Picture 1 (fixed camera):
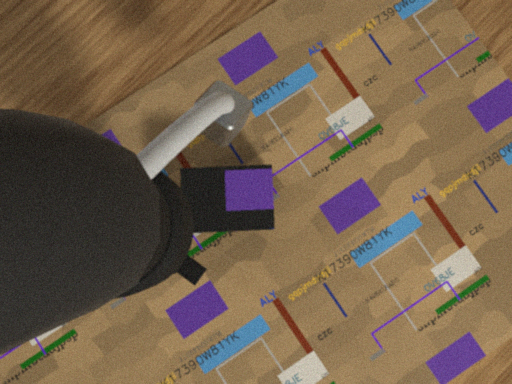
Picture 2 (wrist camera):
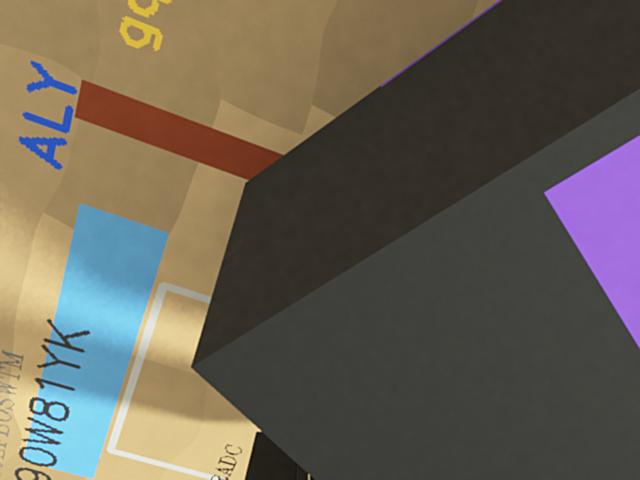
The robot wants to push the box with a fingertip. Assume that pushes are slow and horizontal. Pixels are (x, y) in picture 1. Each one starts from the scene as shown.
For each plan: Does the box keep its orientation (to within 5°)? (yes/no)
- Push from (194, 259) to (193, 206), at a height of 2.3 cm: no
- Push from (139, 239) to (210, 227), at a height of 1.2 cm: no
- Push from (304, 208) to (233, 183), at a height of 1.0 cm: no
